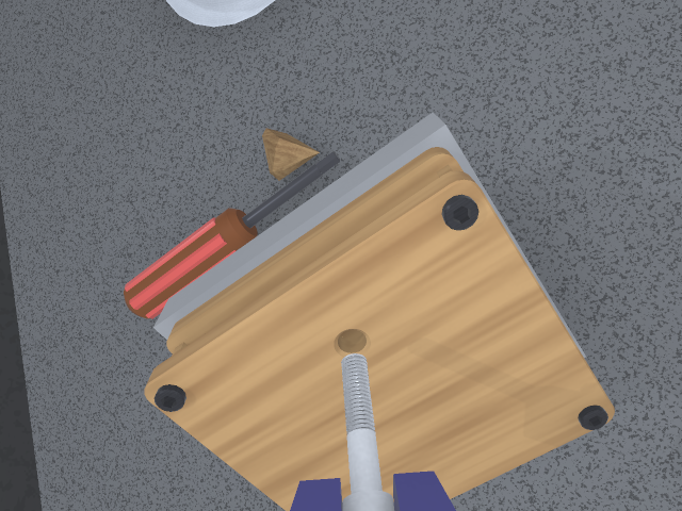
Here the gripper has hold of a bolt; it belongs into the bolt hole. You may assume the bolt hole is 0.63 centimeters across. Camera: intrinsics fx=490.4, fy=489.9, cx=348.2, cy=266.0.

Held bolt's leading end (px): (353, 360)
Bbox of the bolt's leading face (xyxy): [341, 353, 366, 368]
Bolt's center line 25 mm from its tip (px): (366, 493)
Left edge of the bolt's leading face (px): (341, 362)
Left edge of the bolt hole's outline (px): (337, 345)
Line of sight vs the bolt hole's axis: 37 degrees
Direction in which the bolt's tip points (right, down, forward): [-0.07, -0.68, 0.73]
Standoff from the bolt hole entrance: 11.3 mm
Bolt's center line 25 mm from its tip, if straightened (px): (363, 470)
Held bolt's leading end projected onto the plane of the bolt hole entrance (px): (350, 326)
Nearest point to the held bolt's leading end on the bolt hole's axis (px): (355, 379)
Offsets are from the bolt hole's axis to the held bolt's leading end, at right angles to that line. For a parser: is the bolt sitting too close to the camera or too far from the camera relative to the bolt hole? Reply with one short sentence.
It is too close to the camera.
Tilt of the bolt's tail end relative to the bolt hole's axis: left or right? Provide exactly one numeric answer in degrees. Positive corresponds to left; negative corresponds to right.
0
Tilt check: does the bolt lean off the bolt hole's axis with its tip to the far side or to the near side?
Near side
